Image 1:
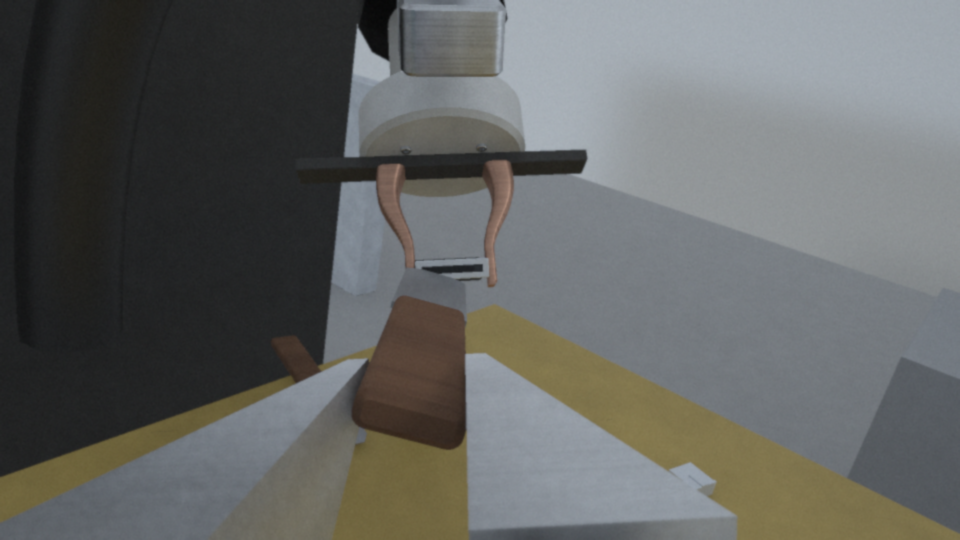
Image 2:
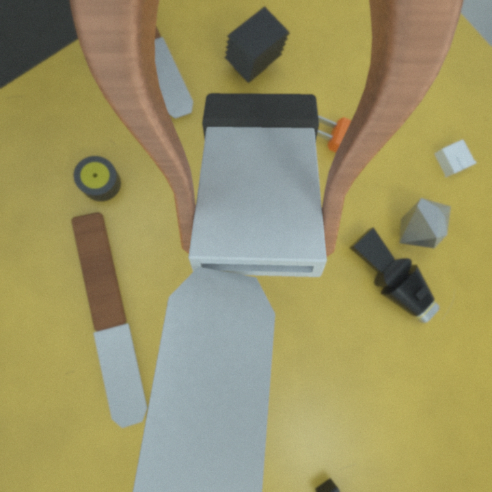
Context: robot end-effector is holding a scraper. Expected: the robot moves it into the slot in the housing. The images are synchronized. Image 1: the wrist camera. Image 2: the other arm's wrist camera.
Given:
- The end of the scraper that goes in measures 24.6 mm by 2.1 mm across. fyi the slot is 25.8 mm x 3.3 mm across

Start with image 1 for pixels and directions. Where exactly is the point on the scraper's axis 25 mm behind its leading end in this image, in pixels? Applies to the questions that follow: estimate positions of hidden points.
(433, 286)
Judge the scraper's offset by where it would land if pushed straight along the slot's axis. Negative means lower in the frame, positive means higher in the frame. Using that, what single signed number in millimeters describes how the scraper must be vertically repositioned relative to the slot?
+2.2 mm
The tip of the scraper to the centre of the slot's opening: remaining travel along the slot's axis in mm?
0.5 mm
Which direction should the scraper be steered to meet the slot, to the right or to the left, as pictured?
It should be steered to the right.
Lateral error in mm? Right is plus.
-6.9 mm
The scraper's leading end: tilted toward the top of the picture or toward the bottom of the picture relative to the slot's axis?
Up
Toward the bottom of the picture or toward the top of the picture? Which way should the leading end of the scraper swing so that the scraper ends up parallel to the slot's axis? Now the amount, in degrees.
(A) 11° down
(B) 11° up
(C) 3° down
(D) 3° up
A
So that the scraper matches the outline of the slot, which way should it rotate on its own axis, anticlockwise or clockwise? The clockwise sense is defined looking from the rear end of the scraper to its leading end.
Anticlockwise
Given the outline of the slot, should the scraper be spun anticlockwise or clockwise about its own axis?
Anticlockwise
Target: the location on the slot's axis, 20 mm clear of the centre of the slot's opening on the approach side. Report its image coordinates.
(455, 268)
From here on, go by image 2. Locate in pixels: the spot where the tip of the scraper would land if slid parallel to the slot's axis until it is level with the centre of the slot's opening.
(227, 270)
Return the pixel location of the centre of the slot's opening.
(256, 268)
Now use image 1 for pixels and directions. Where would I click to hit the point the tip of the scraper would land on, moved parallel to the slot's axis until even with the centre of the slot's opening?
(435, 274)
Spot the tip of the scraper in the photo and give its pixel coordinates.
(436, 274)
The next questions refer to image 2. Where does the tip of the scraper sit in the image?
(227, 272)
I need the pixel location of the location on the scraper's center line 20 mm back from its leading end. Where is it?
(215, 361)
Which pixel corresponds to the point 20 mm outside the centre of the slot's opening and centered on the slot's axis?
(254, 356)
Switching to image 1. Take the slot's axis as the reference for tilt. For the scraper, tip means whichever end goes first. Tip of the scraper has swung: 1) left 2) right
2
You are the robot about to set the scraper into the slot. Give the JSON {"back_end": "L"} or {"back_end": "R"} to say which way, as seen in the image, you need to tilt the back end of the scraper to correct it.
{"back_end": "R"}
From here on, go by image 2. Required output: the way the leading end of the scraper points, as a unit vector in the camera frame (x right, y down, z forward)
[0.10, -0.93, 0.35]
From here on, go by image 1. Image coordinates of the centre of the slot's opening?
(452, 269)
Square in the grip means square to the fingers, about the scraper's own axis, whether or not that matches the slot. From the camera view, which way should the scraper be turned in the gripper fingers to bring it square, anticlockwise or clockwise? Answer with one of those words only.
anticlockwise
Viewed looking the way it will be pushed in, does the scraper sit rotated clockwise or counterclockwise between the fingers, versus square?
clockwise
